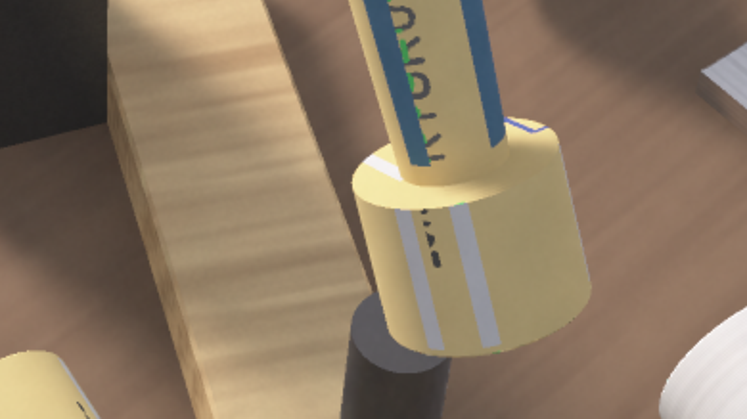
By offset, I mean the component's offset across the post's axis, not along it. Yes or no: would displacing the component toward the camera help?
No

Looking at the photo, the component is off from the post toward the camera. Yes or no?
Yes

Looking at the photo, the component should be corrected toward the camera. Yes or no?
No

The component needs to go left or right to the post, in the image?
Left

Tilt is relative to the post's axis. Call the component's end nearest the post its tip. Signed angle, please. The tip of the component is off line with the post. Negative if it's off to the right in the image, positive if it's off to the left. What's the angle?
-21°

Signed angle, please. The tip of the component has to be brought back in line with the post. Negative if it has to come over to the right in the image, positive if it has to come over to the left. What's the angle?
21°

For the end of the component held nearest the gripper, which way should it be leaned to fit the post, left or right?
right

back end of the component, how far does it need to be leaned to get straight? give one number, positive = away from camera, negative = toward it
-26°

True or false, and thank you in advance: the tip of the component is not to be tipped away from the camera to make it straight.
False

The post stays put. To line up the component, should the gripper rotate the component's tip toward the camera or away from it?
Rotate the tip 26° away from the camera.
